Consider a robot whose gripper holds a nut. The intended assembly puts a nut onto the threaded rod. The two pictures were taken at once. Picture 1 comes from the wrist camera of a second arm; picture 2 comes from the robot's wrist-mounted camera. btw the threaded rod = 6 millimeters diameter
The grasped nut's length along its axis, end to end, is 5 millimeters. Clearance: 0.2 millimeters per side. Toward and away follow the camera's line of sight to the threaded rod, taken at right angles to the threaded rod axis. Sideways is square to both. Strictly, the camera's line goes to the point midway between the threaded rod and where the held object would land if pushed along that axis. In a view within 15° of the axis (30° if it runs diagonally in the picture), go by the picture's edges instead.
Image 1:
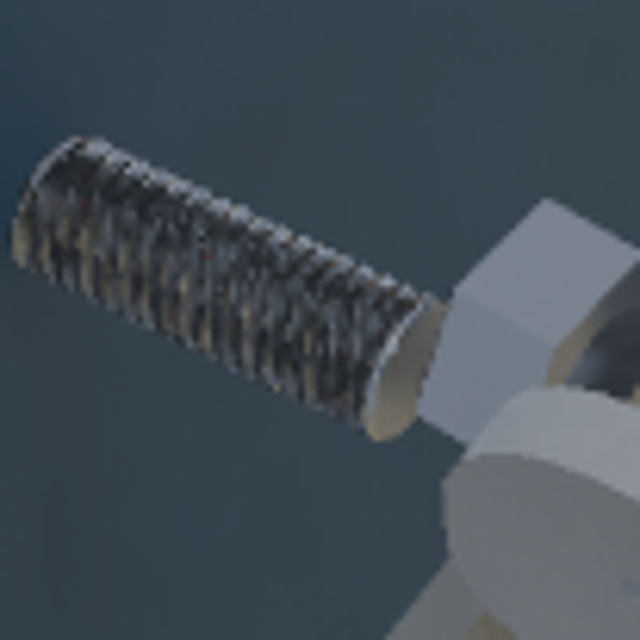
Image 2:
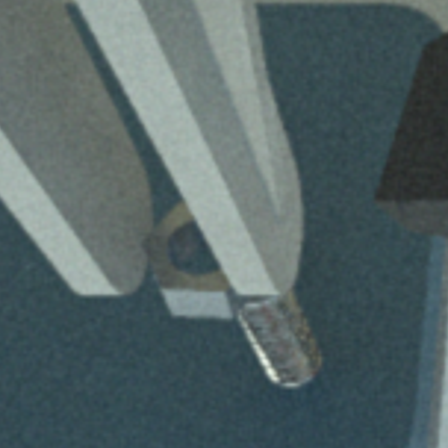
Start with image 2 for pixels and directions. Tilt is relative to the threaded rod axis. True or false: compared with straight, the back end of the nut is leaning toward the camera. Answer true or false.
true
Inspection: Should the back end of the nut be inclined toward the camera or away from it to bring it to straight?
The back end should be inclined 3° away from the camera.
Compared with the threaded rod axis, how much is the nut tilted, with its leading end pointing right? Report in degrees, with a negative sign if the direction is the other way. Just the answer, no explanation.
-4
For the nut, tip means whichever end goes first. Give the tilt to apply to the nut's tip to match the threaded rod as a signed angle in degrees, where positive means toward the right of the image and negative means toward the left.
+4°
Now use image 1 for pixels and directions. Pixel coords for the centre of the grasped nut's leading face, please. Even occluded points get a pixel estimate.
(501, 319)
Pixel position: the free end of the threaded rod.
(414, 373)
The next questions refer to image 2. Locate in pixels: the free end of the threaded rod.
(255, 280)
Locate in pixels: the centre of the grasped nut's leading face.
(211, 274)
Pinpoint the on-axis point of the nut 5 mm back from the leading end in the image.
(202, 246)
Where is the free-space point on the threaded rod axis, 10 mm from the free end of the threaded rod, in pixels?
(227, 222)
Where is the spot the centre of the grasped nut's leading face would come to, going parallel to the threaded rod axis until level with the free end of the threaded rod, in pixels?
(216, 283)
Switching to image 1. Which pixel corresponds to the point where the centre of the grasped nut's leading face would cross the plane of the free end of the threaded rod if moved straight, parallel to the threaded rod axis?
(466, 302)
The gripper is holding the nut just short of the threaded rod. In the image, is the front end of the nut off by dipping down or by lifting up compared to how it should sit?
up
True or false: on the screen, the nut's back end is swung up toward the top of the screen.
False
